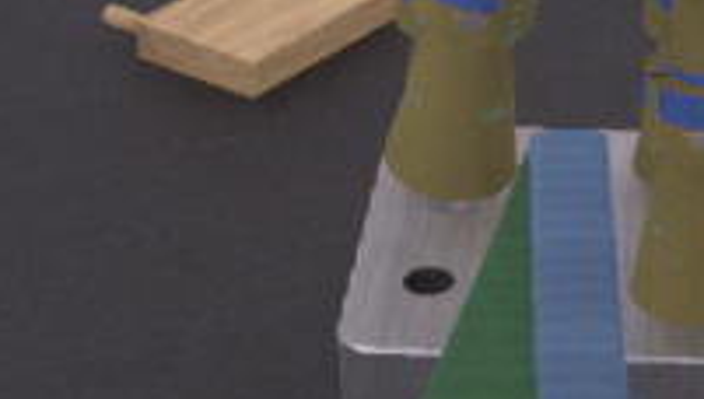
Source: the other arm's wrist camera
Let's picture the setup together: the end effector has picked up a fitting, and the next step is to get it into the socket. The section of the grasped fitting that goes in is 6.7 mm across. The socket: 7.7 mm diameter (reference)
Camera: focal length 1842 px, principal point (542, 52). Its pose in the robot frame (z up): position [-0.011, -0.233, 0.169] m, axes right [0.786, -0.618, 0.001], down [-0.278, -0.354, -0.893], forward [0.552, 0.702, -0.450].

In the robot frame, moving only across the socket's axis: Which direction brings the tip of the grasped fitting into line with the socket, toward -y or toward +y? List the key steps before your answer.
Move to the right ≈ -2.7 mm, along [0.83, -0.56, 0.00]
Move away from the viewer ≈ -4.1 mm, along [0.56, 0.83, 0.00]
y: -2.7 × -0.56 + -4.1 × 0.83 = -1.9 mm
Final answer: -y
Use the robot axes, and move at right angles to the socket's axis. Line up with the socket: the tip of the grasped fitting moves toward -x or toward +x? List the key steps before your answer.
Move to the right ≈ -2.7 mm, along [0.83, -0.56, 0.00]
Move away from the viewer ≈ -4.1 mm, along [0.56, 0.83, 0.00]
x: -2.7 × 0.83 + -4.1 × 0.56 = -4.5 mm
Final answer: -x
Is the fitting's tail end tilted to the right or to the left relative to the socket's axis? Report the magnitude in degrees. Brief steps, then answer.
Tip at (444, 199)
30 mm back along its center line: (469, 32)
If it were straight, that would be at (439, 14)
The difference has a component of 28.8 px to the right
At about 7.27 px/mm, that's 28.8 / 7.27 = 4.0 mm
Its tail end leans asin(4.0 / 30) = 8° that way, so its tip points to the left
Final answer: Right, 8°
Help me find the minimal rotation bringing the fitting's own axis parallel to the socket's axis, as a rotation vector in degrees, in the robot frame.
[-12, -1, 0]
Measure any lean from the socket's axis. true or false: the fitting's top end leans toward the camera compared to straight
true
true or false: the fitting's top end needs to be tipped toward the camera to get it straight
false
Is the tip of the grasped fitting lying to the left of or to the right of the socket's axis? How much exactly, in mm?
Right, 2.7 mm
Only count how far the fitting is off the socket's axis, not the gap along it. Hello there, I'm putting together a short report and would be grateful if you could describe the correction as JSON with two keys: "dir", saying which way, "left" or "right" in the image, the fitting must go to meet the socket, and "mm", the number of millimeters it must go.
{"dir": "left", "mm": 2.7}
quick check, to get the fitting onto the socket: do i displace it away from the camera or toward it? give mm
toward the camera, 4.1 mm
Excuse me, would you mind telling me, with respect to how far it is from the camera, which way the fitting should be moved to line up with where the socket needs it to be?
Nearer the camera
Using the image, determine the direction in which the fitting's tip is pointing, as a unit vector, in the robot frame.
[-0.02, 0.20, -0.98]
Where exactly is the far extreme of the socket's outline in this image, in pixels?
(428, 266)
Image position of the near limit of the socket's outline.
(429, 296)
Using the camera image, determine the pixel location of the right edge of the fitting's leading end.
(467, 201)
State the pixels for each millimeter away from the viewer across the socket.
3.8
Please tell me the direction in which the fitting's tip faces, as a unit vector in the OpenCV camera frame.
[-0.14, 0.81, 0.57]
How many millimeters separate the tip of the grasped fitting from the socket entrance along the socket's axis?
11.4 mm
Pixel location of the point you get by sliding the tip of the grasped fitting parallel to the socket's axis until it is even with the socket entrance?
(446, 265)
